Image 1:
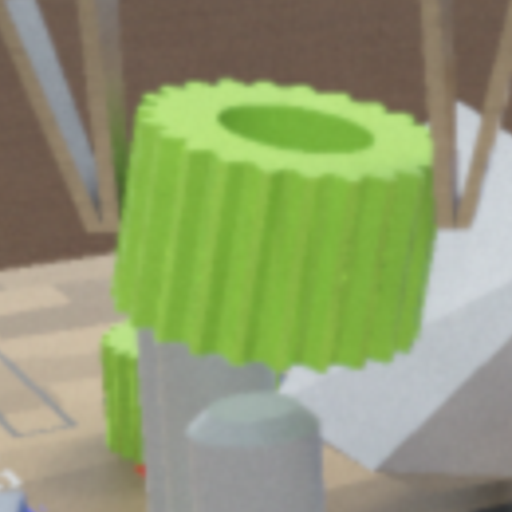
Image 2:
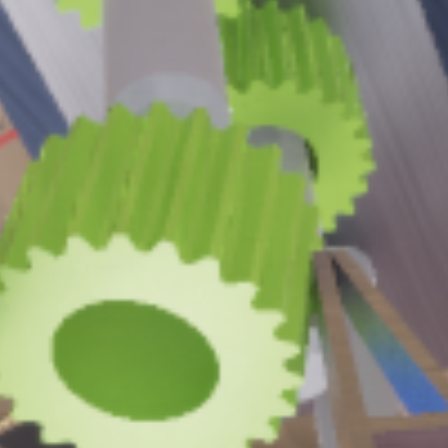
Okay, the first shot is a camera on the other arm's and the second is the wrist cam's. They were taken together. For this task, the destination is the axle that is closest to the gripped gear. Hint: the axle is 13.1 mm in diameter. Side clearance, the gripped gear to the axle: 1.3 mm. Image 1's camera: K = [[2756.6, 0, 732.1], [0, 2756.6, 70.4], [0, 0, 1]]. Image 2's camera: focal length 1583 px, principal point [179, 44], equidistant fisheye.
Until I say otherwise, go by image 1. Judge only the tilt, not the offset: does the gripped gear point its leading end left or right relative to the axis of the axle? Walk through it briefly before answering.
Leading end at [266, 313]
10 mm back along its center line: [281, 219]
If it were straight, that would be at [260, 216]
The difference has a component of 20.5 px right
At about 10.18 px/mm, that's 20.5 / 10.18 = 2.0 mm
Its tail end leans asin(2.0 / 10) = 12° that way, so its leading end points left
Answer: left
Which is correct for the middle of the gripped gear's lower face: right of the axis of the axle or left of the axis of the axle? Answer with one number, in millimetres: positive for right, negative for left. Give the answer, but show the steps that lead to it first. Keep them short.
Leading end at [266, 313], axle at [253, 406]
Gap along the axis ≈ 8.1 mm
Pushed straight on, it lands at [270, 390]
Its miss has a component of 18.5 px right
Scale that way ≈ 10.15 px/mm
Offset = 18.5 / 10.15 = 1.8 mm
Answer: 1.8
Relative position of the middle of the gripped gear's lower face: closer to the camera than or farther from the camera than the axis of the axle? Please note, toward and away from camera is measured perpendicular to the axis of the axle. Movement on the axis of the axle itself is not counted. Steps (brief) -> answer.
Image 1: leading end at [266, 313], axle at [253, 406]
Image 2: leading end at [169, 226], axle at [169, 135]
Let g be the gap along the axis, d the offset away from image 1's camera, and s the offset to the right in image 1
s ≈ 1.8 mm
In image 1 it looks 9.2 mm out along the axis: 0.95 g + 0.31 d = 9.2
In image 2 it looks 9.1 mm out along the axis: 0.62 g + 0.77 d + 0.16 s = 9.1
Solving: g = 8.1 mm, d = 4.9 mm
Answer: farther
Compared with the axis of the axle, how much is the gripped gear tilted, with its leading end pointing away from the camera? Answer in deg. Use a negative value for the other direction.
4
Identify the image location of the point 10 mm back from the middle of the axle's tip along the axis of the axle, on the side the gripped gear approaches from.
[247, 309]
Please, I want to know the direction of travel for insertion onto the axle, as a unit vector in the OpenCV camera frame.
[0.02, 0.98, 0.20]
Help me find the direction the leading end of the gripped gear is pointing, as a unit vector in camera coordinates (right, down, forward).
[-0.19, 0.95, 0.24]
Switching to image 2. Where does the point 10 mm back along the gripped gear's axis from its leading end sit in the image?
[152, 292]
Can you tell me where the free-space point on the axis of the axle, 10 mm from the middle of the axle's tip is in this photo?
[174, 199]
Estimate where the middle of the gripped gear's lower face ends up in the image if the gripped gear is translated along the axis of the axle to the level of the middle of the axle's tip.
[165, 175]
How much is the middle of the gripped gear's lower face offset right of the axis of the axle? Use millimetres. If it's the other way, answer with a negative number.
-0.7
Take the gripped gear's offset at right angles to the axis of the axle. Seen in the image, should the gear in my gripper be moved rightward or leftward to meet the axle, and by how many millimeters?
Rightward, 0.7 mm
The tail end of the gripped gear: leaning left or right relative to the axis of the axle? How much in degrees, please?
12° left
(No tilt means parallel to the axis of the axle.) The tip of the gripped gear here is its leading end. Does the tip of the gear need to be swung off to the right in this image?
No.
